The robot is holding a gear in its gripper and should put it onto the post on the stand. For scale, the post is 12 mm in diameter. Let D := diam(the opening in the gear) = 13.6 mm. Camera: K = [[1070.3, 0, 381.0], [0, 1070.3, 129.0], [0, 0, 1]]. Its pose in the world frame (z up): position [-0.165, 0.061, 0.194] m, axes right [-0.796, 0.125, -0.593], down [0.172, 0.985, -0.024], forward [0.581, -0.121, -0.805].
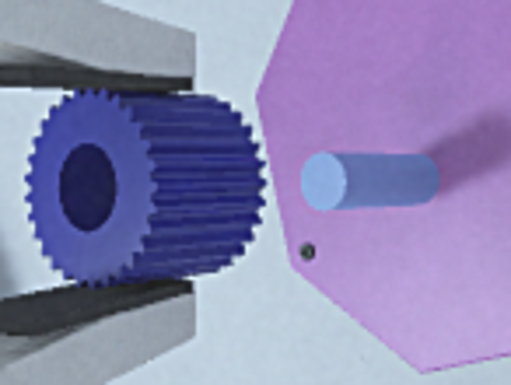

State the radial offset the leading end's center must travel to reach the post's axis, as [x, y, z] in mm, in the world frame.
[6.8, -0.8, 0.0]
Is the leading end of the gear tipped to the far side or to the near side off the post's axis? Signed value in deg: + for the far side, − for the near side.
1
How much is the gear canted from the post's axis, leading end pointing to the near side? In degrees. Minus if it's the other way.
-1
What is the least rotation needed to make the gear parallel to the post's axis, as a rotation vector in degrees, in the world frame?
[0, 1, 0]
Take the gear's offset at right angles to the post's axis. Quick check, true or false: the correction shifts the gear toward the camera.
False
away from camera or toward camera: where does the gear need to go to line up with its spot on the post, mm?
away from camera, 7 mm
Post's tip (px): (322, 181)
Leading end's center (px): (199, 184)
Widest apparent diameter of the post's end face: 58 px
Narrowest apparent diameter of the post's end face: 45 px
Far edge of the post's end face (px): (300, 182)
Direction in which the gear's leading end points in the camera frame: [0.58, 0.02, 0.81]
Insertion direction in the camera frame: [0.59, 0.02, 0.81]
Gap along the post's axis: 41 mm
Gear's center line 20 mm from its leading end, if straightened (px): (105, 186)
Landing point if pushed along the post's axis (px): (349, 180)
